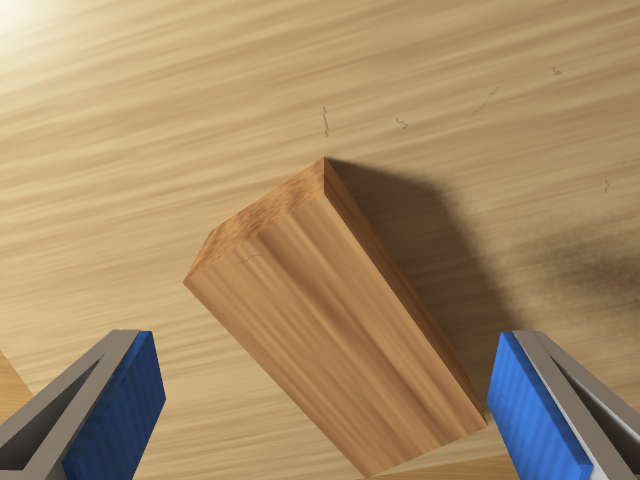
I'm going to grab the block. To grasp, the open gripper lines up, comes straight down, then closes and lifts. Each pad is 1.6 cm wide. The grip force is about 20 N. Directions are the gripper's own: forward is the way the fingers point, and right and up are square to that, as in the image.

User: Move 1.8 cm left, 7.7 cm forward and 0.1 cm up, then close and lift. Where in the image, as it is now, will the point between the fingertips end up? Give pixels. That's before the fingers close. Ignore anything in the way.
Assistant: (273, 204)

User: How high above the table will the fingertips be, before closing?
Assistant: 2.6 cm

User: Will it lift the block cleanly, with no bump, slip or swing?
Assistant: No
